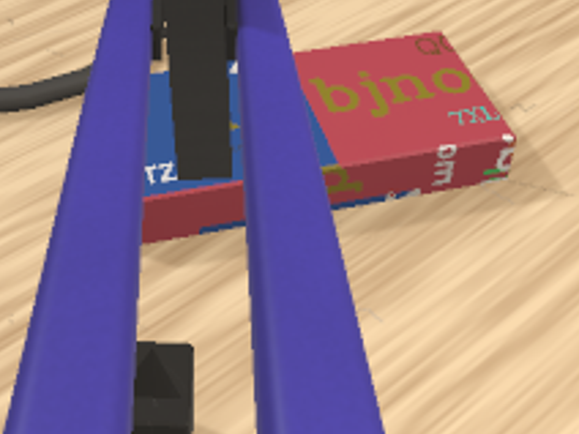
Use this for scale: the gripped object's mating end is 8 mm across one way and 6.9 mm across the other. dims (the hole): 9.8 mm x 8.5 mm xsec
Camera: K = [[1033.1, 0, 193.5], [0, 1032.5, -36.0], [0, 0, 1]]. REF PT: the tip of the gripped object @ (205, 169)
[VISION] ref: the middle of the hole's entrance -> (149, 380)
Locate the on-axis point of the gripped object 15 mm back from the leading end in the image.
(200, 93)
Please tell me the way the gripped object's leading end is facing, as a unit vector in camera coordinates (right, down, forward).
[0.05, 0.82, 0.57]
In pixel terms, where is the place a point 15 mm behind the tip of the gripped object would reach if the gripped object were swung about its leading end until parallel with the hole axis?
(205, 91)
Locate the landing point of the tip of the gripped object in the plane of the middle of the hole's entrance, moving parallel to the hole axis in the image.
(204, 293)
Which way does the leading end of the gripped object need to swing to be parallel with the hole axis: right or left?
left
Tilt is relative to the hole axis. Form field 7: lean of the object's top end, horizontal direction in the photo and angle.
Left, 3°
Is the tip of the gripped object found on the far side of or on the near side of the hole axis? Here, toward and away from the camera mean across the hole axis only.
far side
